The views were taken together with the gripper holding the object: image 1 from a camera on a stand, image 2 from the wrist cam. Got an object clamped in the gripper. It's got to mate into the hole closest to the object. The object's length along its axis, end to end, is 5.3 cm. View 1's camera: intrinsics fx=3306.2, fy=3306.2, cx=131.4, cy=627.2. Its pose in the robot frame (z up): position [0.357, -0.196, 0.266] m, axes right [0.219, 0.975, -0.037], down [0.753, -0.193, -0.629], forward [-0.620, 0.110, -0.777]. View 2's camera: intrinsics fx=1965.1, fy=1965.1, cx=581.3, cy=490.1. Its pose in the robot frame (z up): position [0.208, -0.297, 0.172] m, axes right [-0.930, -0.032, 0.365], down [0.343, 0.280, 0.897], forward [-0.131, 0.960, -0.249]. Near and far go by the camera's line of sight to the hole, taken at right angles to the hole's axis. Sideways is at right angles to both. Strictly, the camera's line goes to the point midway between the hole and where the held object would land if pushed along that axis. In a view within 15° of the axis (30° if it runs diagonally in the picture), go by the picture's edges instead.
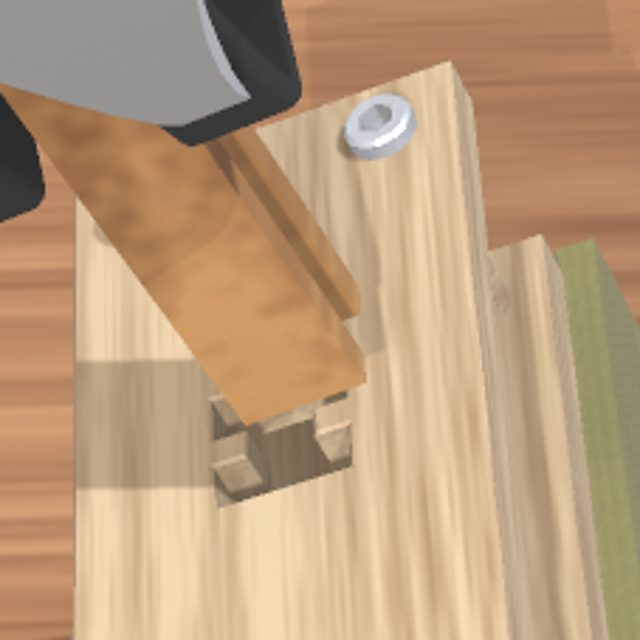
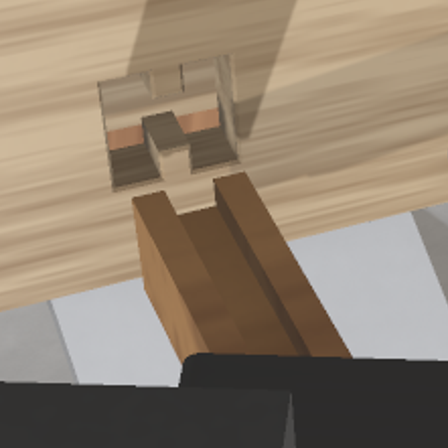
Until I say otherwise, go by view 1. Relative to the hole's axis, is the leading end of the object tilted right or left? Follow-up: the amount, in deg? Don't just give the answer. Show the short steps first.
Leading end at [303, 356]
20 mm back along its center line: [166, 160]
If it were straight, that would be at [177, 156]
The difference has a component of 11.7 px left
At about 16.06 px/mm, that's 11.7 / 16.06 = 0.7 mm
Its rear end leans asin(0.7 / 20) = 2° that way, so its leading end points right
So: 2° right

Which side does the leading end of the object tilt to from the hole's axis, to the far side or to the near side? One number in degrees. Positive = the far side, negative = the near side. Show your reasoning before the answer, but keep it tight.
Leading end at [303, 356]
20 mm back along its center line: [166, 160]
If it were straight, that would be at [177, 156]
The difference has a component of 3.4 px to the far side
At about 10.03 px/mm, that's 3.4 / 10.03 = 0.3 mm
Its rear end leans asin(0.3 / 20) = 1° that way, so its leading end points to the near side
So: -1

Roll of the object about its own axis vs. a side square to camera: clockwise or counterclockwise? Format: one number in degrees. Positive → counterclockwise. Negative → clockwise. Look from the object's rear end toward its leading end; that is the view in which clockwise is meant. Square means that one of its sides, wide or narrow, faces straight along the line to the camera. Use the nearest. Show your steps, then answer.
Across its leading end, its midline runs from [243, 377] to [363, 334]
Square to the camera, that would run from [248, 394] to [357, 317]
So it's rolled about 22° clockwise
So: -22

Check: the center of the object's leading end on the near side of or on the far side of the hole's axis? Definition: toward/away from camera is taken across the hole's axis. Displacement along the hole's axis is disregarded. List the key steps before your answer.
View 1: leading end at [303, 356], hole at [278, 431]
View 2: leading end at [194, 231], hole at [172, 123]
Let g be the gap along the axis, d the offset away from view 1's camera, and s the offset to the right in view 1
s ≈ 4.1 mm
In view 1 it looks 3.3 mm out along the axis: 0.73 g + 0.69 d - 0.01 s = 3.3
In view 2 it looks -2.3 mm across the axis (right is positive): 1.0 d + 0.07 s = -2.3
Solving: g = 7.0 mm, d = -2.6 mm
So: near side
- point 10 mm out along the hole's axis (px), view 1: [219, 340]
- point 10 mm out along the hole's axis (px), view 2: [213, 202]
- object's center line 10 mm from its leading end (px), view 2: [236, 309]
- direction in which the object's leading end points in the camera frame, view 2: [-0.43, -0.66, 0.62]
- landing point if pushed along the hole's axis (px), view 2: [166, 176]
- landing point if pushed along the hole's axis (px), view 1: [343, 420]

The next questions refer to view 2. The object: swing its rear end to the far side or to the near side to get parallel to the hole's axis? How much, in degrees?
2° to the far side
